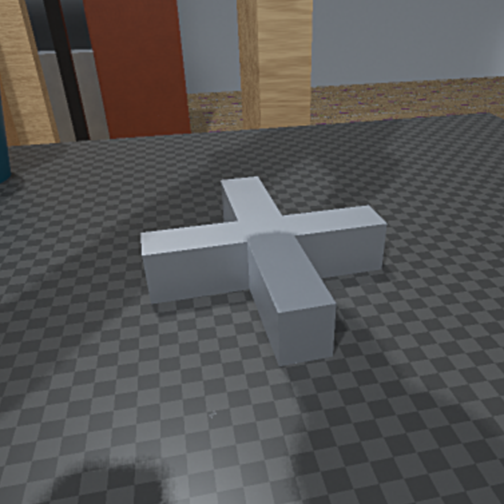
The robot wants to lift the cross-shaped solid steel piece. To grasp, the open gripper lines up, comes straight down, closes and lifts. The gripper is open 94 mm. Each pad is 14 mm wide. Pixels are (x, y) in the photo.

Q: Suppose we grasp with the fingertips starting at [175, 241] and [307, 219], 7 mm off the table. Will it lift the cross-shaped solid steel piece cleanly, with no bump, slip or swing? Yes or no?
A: No
